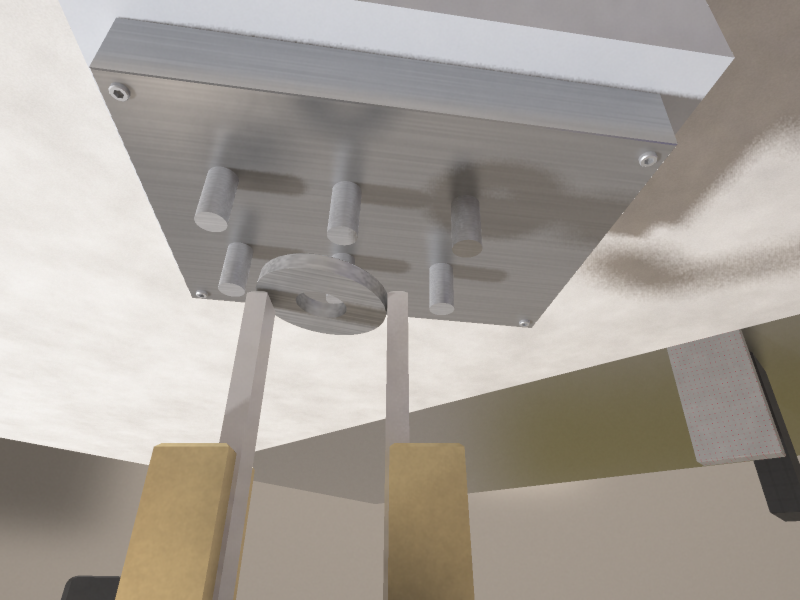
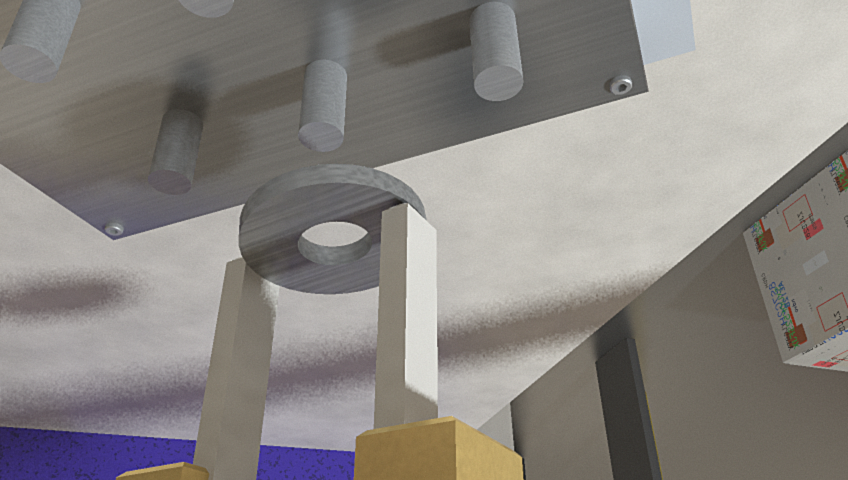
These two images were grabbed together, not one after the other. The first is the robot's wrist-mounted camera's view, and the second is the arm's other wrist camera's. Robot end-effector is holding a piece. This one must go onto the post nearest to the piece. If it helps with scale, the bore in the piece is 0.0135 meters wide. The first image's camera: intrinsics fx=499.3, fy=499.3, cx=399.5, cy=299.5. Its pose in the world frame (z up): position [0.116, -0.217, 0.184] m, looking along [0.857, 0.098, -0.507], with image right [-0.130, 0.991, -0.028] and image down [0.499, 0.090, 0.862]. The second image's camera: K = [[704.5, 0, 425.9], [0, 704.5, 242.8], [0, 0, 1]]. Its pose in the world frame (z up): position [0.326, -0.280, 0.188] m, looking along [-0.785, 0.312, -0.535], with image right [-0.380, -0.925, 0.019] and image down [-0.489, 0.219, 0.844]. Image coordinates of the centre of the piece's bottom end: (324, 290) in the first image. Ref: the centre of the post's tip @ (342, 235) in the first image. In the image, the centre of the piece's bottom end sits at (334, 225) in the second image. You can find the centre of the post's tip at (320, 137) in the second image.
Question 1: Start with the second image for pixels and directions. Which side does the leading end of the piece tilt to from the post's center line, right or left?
Left
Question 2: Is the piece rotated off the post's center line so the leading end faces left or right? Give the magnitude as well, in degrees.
Left, 5°
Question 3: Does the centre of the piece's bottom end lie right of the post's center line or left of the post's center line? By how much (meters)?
Right, 0.0038 m
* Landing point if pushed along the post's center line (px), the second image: (339, 140)
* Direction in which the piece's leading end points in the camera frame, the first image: [0.14, -0.86, 0.50]
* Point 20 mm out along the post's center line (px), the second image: (314, 219)
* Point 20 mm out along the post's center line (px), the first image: (335, 294)
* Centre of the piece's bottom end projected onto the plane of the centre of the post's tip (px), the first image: (332, 229)
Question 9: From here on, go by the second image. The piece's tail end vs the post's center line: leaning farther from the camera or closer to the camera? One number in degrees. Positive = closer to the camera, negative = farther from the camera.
4
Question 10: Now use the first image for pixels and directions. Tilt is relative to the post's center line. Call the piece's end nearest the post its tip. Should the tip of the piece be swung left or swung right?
It should be swung left.
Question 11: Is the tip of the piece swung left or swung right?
It's swung right.
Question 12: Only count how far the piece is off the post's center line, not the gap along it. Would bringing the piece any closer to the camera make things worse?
Yes
